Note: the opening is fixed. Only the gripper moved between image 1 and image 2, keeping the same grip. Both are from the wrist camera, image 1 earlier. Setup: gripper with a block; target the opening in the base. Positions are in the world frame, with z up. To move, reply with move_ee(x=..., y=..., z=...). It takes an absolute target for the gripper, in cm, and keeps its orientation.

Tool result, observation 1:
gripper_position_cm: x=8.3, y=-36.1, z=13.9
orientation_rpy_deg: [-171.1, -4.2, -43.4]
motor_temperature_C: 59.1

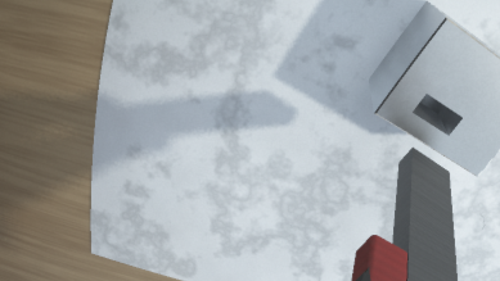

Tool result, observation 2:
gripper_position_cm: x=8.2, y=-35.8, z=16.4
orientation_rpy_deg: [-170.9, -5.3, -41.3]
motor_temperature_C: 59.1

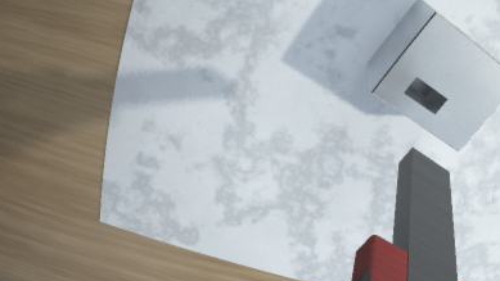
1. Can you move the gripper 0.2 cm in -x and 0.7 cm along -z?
move_ee(x=8.0, y=-35.8, z=15.7)
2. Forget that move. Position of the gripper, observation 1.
x=8.3, y=-36.1, z=13.9
